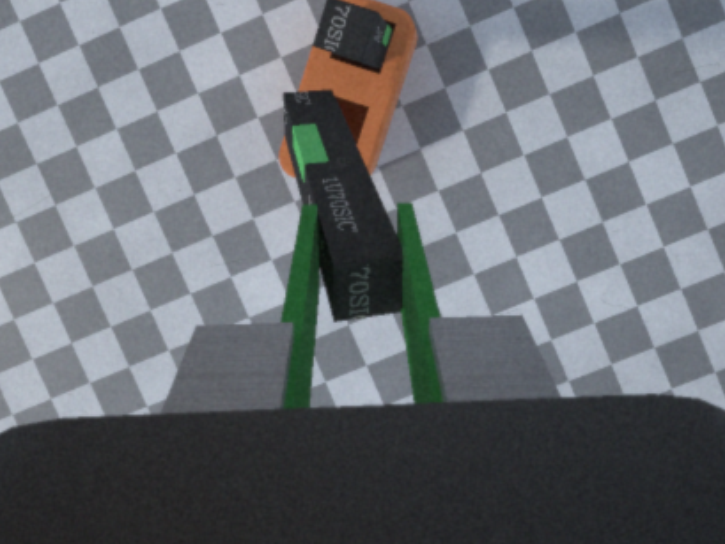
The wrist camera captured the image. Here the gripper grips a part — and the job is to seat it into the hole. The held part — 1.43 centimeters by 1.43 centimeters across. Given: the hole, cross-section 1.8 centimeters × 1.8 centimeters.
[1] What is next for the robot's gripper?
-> Swing the part's rear end 17° to the left and 23° toward the top of the picture, pivoting on its leading end. Roll it 19° clockwise, as seen from its rear end. Move the part 4 mm to the right and 5 mm toward the bottom of the picture. Then slide it straight in.

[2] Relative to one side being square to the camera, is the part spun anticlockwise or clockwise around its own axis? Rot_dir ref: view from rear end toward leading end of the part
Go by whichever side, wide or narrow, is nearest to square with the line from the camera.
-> clockwise

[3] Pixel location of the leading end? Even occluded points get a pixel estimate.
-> [307, 112]

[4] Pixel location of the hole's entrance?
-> [336, 123]

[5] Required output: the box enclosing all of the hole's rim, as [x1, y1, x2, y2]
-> [303, 90, 369, 157]

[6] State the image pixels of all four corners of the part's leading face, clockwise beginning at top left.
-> [284, 93], [329, 90], [329, 130], [286, 133]

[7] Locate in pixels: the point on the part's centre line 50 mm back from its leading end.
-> [338, 199]

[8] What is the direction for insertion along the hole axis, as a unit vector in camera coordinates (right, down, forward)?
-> [0.05, -0.08, 1.00]

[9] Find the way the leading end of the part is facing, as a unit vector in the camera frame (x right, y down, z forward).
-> [-0.25, -0.45, 0.86]

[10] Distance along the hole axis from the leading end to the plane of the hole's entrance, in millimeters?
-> Unclear from nearly end-on: about 18 to 44 mm. A side view would settle it.

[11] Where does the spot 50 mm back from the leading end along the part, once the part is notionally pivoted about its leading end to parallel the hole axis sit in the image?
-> [269, 119]

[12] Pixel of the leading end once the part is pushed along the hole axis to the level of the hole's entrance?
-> [324, 108]
